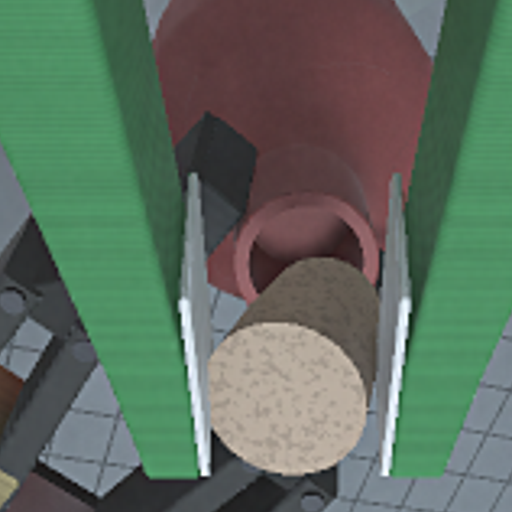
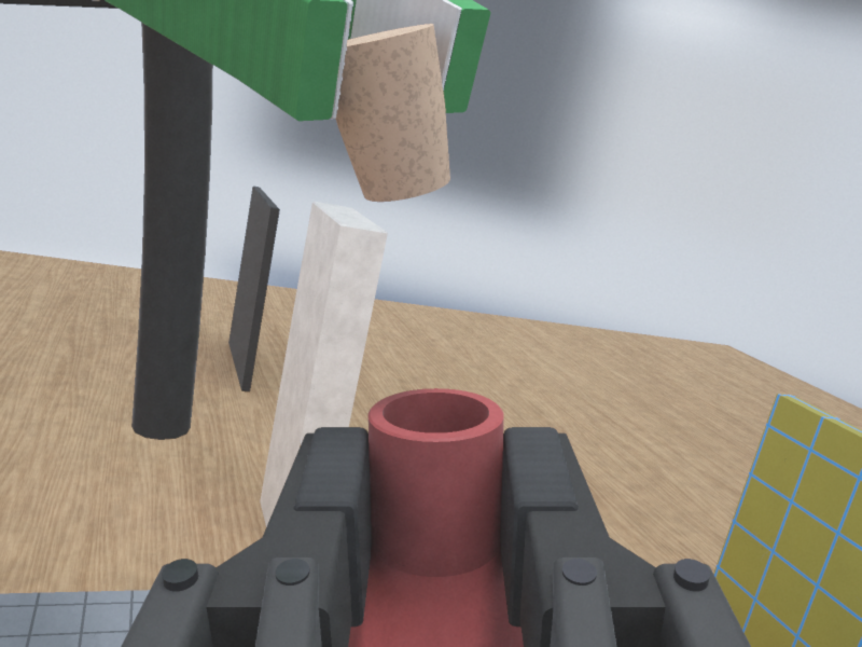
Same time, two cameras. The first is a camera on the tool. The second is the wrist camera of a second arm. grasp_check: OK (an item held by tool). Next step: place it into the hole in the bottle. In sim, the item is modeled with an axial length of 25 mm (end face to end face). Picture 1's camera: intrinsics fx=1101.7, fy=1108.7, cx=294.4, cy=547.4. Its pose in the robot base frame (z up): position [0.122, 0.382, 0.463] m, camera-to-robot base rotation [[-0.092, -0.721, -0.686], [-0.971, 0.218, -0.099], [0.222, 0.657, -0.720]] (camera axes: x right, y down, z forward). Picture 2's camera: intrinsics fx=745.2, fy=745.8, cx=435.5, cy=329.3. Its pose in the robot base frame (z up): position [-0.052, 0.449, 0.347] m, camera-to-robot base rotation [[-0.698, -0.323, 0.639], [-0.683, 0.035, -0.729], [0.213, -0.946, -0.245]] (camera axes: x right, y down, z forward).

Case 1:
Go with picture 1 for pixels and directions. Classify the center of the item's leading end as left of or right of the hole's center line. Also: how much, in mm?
Right, 2 mm
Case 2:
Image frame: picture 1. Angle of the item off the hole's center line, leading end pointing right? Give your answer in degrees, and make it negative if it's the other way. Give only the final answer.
14
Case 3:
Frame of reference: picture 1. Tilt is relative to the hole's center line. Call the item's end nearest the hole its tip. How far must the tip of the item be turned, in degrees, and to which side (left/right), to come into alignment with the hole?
14 degrees, left
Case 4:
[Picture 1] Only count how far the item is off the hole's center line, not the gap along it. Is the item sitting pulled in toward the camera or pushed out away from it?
Pulled in toward the camera, 8 mm.
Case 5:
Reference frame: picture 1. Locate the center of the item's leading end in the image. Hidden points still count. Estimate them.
(324, 313)
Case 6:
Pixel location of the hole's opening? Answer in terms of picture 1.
(306, 264)
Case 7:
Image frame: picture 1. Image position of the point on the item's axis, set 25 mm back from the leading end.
(283, 401)
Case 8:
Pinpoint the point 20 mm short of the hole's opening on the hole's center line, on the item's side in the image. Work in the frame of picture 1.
(313, 314)
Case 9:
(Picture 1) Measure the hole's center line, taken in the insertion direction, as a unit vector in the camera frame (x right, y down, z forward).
[-0.04, -0.58, 0.81]
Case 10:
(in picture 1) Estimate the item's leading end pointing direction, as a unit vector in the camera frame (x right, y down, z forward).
[0.21, -0.57, 0.79]
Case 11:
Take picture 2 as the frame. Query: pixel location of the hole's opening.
(435, 411)
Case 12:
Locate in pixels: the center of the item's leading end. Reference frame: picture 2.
(407, 187)
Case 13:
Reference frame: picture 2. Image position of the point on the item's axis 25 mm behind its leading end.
(374, 37)
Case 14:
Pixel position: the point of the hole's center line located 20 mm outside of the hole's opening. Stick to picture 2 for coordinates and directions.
(435, 303)
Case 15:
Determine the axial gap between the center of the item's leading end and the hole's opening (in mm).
39 mm
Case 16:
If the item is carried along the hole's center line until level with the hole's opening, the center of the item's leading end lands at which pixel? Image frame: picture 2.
(409, 397)
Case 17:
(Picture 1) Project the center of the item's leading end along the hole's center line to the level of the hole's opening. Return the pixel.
(309, 213)
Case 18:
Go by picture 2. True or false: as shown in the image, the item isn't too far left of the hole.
False
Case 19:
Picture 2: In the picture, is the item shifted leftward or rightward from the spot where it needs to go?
It's shifted leftward.
